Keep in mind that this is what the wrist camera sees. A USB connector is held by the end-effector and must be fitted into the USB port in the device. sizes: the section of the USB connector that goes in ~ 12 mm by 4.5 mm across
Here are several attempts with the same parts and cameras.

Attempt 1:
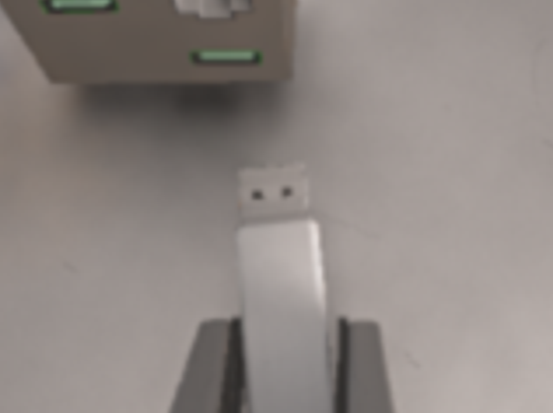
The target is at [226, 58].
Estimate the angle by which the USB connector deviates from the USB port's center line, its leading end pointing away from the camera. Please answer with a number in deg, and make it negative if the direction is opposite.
8

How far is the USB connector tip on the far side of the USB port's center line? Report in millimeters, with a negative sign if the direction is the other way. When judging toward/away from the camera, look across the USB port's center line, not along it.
6.2

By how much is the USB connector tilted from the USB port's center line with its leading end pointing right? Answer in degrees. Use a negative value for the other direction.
-6

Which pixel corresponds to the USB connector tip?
[271, 171]

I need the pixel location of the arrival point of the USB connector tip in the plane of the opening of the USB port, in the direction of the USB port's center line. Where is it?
[274, 74]

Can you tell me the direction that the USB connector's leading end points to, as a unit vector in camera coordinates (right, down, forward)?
[-0.11, -0.91, 0.39]

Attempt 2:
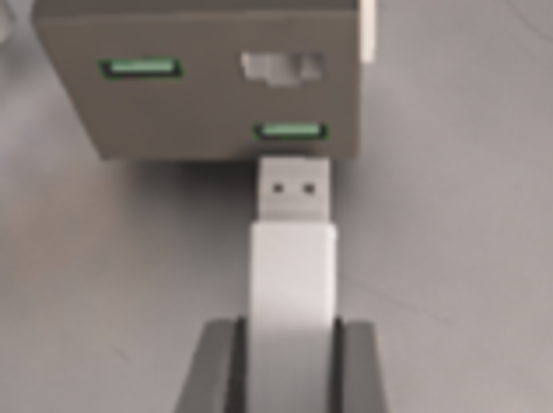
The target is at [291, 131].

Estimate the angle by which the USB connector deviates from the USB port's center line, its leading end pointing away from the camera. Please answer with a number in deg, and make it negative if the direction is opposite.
-9

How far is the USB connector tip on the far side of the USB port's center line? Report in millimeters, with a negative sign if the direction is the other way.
4.6

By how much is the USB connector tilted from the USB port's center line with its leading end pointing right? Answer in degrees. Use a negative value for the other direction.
0

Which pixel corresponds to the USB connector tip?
[295, 160]

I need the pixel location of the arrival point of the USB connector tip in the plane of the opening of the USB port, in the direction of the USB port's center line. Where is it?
[295, 144]

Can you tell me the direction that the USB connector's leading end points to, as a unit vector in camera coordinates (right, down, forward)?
[0.01, -0.97, 0.23]

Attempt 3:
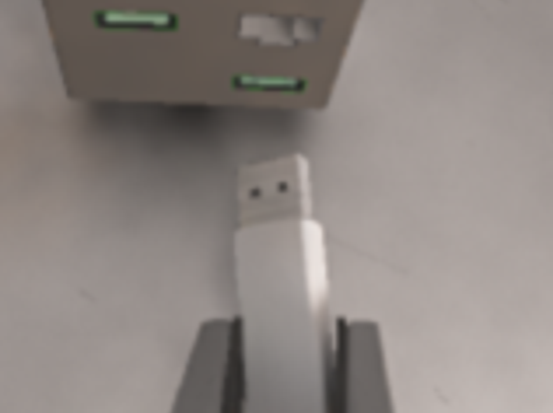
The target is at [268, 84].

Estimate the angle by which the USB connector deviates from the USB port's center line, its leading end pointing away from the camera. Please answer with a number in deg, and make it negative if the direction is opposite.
-1

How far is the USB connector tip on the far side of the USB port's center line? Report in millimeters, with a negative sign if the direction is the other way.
5.9

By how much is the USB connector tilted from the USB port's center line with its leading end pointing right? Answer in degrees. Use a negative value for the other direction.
-6

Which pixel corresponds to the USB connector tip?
[271, 162]

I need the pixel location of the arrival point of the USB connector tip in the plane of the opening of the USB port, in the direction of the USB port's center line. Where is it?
[272, 97]

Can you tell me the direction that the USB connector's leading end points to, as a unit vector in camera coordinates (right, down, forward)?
[-0.11, -0.96, 0.25]

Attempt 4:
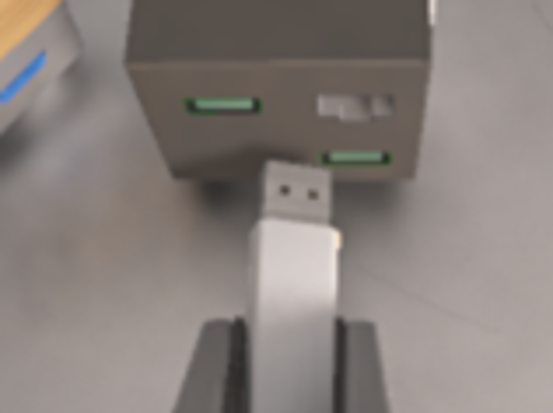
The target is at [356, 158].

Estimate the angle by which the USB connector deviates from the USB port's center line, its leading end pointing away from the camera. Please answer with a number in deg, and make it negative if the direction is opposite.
2

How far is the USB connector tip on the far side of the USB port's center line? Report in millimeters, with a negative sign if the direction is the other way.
-4.8

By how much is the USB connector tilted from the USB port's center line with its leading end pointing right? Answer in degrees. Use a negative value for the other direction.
0

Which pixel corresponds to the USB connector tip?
[296, 169]

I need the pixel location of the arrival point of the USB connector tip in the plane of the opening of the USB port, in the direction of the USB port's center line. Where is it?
[296, 147]

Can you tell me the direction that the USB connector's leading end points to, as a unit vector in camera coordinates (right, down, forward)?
[0.01, -0.92, 0.38]

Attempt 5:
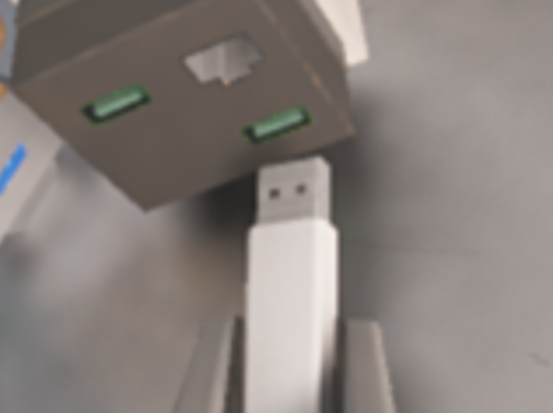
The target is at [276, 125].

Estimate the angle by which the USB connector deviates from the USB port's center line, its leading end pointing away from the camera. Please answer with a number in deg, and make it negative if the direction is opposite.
-14

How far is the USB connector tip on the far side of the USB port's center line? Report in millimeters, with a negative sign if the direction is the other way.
-1.8

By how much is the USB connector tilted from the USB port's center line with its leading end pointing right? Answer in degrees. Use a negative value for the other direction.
7

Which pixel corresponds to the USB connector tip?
[294, 166]

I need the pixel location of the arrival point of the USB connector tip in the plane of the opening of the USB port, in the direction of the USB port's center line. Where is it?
[288, 118]

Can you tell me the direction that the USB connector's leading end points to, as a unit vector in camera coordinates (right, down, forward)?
[0.00, -0.94, 0.34]

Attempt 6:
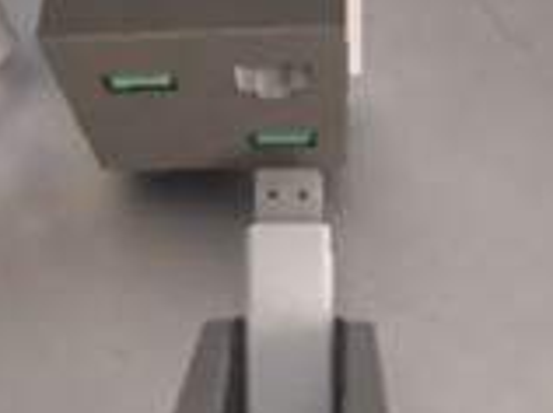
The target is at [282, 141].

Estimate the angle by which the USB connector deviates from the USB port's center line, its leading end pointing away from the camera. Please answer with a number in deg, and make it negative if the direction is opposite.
3

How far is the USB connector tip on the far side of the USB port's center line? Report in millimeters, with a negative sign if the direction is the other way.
3.2

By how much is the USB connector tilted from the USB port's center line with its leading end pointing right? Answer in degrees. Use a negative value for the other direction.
-1

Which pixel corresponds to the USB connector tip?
[288, 174]

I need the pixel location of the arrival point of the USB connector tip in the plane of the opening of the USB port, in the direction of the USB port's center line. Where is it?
[288, 149]

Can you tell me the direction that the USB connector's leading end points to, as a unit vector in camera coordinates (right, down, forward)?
[-0.03, -0.89, 0.45]

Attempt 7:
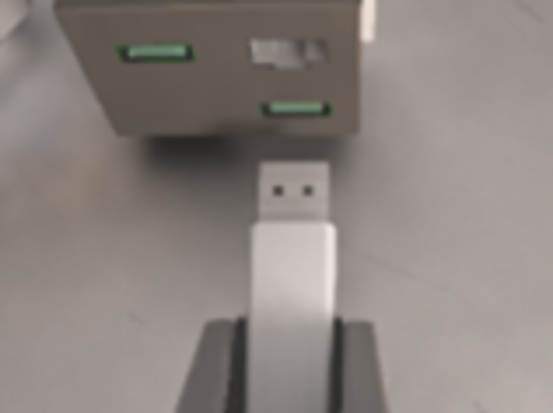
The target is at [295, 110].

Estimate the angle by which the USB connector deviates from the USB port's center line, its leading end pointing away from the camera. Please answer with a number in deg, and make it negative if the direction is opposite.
0

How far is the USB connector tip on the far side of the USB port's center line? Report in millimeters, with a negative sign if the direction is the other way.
0.0

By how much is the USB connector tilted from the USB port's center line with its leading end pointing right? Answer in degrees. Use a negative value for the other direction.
0

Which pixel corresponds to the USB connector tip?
[294, 166]

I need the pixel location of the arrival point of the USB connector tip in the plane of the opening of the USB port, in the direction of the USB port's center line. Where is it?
[295, 110]

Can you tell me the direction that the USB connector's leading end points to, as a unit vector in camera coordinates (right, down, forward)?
[0.00, -0.94, 0.34]

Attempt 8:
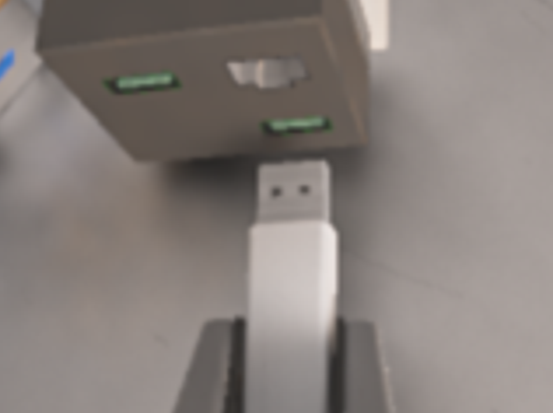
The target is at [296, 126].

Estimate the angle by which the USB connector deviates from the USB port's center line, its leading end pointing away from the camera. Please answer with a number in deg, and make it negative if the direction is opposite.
0

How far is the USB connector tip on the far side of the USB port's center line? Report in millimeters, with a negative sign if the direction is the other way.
-1.6

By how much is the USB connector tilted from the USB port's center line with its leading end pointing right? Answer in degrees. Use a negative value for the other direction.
0

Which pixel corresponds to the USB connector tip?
[294, 166]

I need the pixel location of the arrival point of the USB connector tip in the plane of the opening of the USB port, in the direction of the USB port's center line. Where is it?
[295, 122]

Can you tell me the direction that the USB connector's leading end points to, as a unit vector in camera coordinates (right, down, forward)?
[0.00, -0.94, 0.34]
